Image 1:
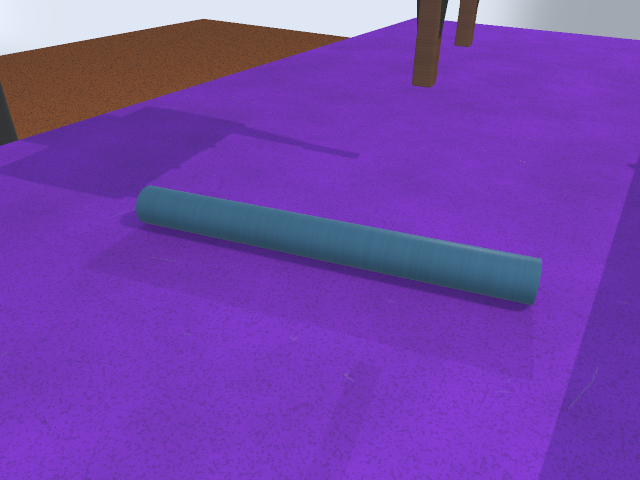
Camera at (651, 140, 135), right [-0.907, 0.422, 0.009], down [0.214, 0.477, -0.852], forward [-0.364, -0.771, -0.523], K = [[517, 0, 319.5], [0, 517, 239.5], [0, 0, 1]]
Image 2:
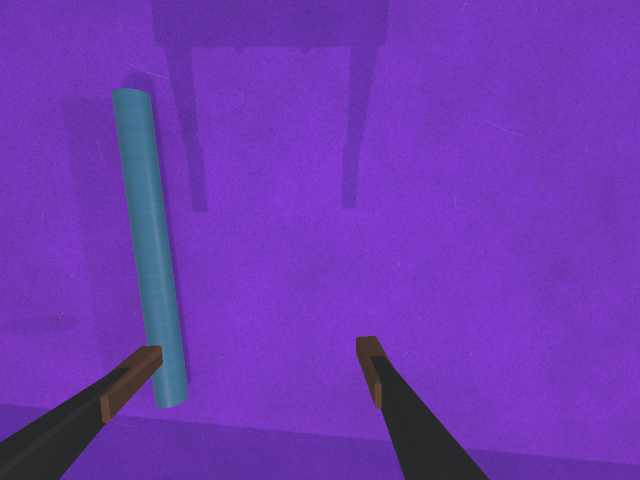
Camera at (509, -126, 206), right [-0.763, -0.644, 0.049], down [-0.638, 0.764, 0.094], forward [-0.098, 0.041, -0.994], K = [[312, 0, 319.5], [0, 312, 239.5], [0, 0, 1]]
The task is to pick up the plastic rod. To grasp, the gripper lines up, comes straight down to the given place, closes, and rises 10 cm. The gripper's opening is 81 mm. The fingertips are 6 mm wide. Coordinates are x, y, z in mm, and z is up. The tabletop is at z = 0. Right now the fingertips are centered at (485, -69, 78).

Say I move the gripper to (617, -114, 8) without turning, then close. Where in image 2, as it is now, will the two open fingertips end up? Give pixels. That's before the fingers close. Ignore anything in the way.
(81, 108) and (220, 107)

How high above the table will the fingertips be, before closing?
8 mm

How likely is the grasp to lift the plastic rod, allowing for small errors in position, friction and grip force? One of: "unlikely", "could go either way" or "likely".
likely
